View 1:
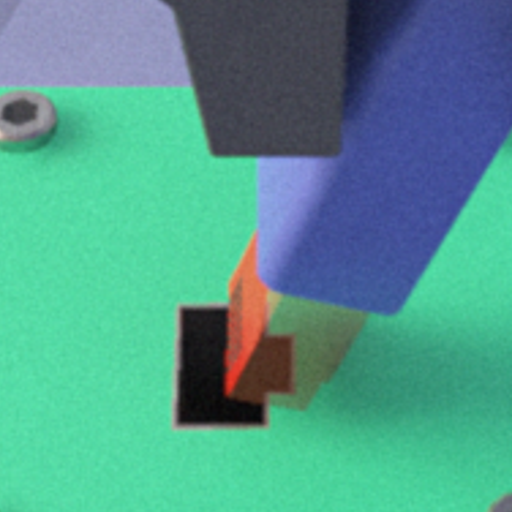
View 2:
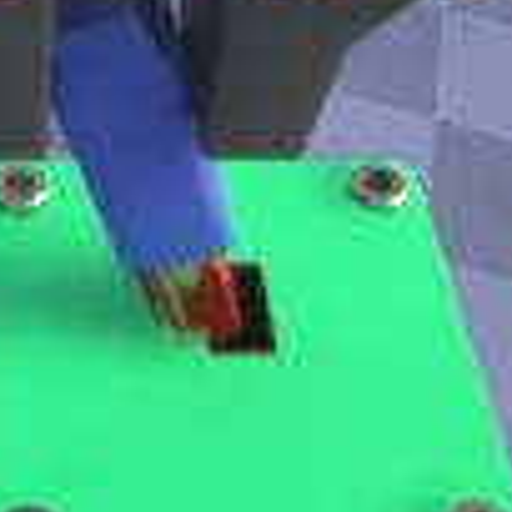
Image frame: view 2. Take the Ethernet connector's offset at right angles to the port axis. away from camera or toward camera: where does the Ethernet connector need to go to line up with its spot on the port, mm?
away from camera, 1 mm
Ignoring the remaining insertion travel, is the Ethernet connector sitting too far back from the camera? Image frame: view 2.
No.
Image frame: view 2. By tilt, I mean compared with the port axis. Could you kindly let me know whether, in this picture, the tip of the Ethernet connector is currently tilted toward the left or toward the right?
The tip is tilted toward the right.
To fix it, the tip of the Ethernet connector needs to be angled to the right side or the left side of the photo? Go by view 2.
It needs to be angled to the left side.
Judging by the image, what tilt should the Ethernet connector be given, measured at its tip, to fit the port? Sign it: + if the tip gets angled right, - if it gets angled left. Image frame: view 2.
-18°
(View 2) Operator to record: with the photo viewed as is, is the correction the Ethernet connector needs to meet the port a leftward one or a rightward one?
Rightward
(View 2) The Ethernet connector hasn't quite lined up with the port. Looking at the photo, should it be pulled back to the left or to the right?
It should be pulled back to the right.
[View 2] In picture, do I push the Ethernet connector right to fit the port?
Yes
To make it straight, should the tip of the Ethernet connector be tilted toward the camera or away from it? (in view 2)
The tip should be tilted 5° toward the camera.
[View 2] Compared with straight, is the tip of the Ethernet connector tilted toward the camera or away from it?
The tip is tilted 5° away from the camera.
